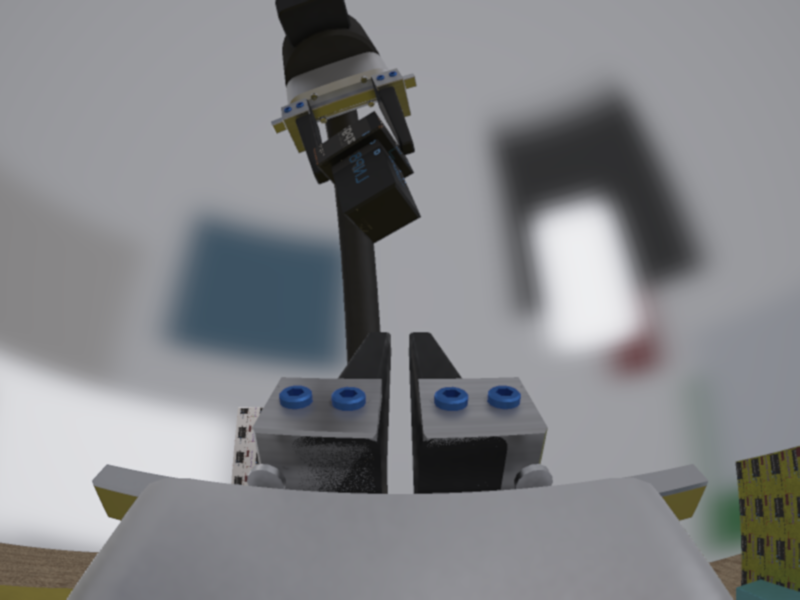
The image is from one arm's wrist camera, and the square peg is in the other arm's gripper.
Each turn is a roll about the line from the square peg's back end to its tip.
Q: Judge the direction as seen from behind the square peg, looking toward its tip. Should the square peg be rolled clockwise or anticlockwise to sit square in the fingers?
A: Anticlockwise
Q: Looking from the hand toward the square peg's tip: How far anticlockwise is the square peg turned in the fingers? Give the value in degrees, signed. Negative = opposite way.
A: -16
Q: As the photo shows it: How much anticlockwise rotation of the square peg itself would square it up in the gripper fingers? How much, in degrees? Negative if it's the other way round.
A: -16
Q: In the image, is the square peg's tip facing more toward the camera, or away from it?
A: Toward
